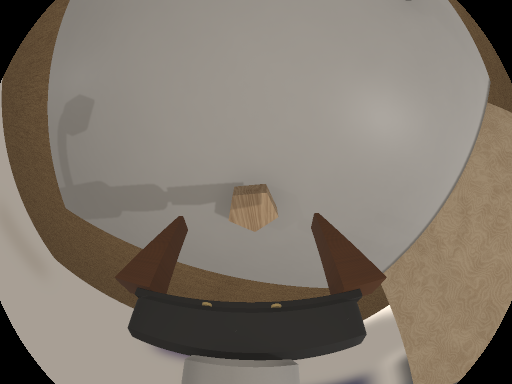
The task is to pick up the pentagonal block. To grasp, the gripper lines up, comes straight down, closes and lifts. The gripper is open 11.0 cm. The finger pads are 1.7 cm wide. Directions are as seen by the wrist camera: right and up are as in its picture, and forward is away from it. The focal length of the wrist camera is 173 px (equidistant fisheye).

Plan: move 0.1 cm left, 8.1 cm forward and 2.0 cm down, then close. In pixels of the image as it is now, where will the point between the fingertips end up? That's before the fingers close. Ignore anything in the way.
[249, 226]

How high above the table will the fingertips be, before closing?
0.4 cm

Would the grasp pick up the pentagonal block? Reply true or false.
false

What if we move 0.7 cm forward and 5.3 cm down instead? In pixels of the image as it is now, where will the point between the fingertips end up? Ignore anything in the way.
[248, 276]

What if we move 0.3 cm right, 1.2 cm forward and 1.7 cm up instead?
[251, 201]
